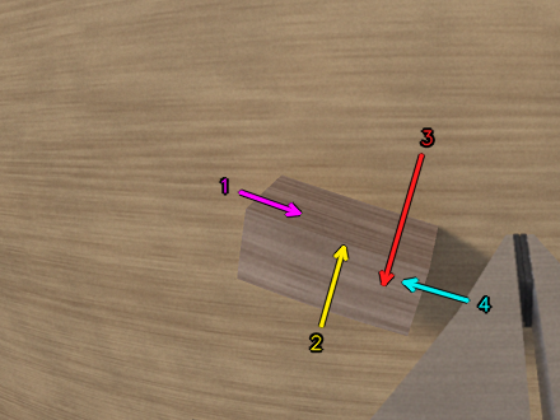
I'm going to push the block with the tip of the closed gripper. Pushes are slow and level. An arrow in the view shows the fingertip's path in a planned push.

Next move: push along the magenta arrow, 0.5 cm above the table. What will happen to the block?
It slides along with almost no turn.
